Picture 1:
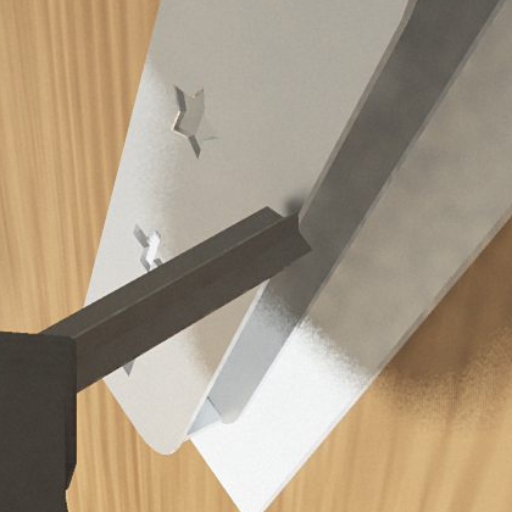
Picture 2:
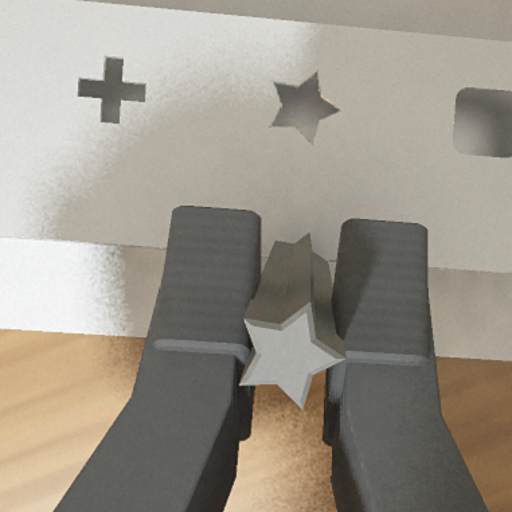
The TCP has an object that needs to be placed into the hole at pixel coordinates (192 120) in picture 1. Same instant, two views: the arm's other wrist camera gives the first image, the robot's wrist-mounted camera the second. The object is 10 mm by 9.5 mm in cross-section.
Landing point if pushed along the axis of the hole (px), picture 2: x=298, y=259
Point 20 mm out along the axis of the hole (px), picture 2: x=303, y=84
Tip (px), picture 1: x=288, y=233
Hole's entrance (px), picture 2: x=302, y=106
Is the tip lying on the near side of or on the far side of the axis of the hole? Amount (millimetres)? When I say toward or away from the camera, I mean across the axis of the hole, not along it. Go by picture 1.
15.8 mm to the near side
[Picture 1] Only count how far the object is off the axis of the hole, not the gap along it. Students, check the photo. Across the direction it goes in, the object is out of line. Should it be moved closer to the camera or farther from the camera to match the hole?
Farther
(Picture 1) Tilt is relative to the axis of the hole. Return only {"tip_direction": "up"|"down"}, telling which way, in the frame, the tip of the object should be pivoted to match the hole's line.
{"tip_direction": "down"}
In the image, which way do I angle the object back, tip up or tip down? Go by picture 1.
Tip down
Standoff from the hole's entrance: 0.6 mm
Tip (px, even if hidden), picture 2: x=298, y=259
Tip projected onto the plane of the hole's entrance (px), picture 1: x=291, y=232
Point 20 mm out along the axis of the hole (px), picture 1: x=89, y=156
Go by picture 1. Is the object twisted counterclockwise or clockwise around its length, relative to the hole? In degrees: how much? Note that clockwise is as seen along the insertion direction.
0°
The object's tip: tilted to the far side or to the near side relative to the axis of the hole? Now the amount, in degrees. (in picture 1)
4° to the far side
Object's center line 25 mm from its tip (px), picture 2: x=296, y=276
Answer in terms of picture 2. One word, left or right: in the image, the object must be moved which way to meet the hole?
right
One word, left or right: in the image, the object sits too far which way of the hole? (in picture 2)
left
